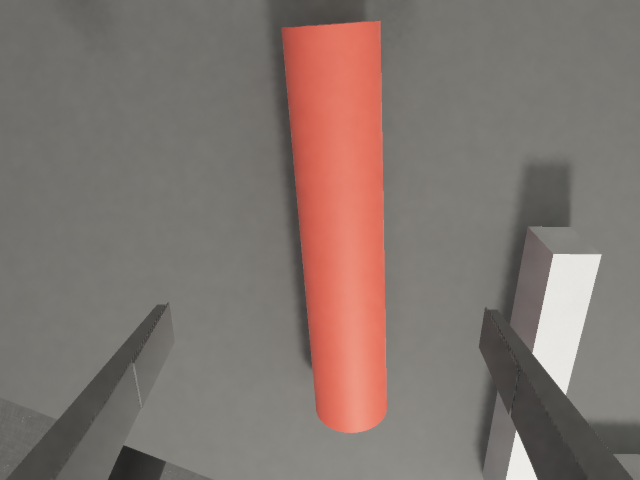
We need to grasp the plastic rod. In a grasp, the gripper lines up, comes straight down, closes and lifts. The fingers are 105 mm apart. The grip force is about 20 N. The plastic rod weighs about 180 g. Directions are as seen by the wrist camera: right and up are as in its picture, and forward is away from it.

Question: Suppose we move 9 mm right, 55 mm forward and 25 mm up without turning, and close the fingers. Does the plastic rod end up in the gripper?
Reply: Yes

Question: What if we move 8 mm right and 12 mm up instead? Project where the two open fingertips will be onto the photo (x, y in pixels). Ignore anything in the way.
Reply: (196, 288) and (506, 293)

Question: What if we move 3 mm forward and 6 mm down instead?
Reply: (175, 337) and (478, 342)

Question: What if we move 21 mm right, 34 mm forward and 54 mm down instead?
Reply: (247, 439) and (505, 445)

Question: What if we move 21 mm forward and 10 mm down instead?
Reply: (188, 339) and (464, 343)
